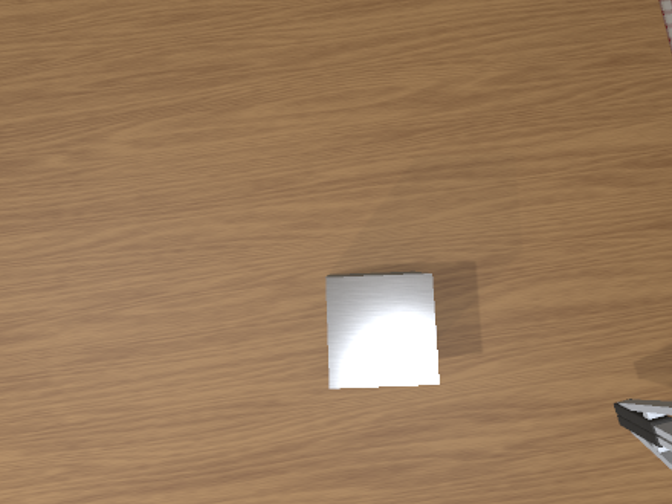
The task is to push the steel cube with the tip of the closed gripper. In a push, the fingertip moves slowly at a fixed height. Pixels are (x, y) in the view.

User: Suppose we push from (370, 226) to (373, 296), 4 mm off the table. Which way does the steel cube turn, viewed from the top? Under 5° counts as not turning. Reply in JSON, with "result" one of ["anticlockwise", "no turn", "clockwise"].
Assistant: {"result": "no turn"}
